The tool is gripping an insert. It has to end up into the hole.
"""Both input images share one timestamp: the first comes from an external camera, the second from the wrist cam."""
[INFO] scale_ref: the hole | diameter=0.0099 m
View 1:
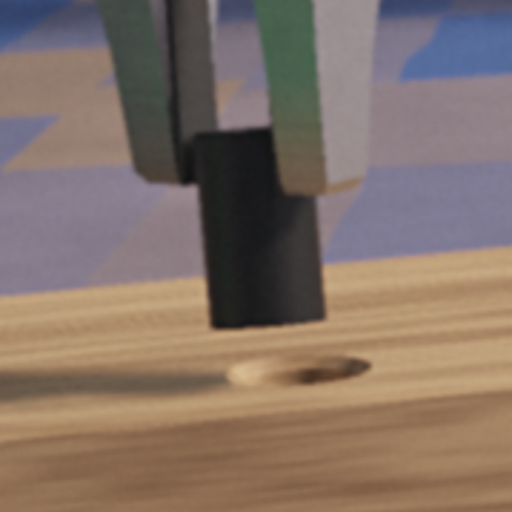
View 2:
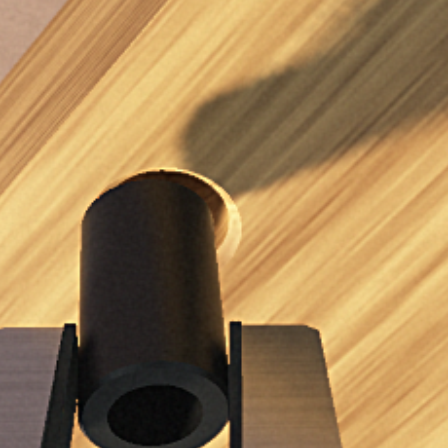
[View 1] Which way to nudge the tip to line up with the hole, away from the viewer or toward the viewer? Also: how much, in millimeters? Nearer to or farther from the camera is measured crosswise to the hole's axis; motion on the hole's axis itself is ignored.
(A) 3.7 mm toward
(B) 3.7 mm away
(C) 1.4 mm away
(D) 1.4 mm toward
B
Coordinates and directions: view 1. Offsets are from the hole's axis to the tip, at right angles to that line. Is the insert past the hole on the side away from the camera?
No
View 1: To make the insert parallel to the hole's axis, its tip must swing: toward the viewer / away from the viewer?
away
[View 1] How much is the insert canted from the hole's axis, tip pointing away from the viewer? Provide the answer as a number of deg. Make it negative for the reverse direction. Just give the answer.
-7
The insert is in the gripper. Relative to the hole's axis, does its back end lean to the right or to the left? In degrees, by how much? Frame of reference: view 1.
1° left
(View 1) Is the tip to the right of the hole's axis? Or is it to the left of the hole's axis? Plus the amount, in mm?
2.2 mm left
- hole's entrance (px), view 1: [299, 370]
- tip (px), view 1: [268, 323]
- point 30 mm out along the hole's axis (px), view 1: [271, 0]
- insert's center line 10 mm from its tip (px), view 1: [257, 198]
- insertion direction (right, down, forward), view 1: [0.08, 0.99, 0.09]
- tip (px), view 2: [147, 228]
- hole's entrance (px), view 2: [164, 229]
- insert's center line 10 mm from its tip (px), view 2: [152, 341]
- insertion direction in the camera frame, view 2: [-0.01, -0.47, 0.88]
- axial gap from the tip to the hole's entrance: 4.7 mm
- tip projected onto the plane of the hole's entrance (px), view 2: [151, 186]
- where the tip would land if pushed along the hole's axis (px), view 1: [272, 381]
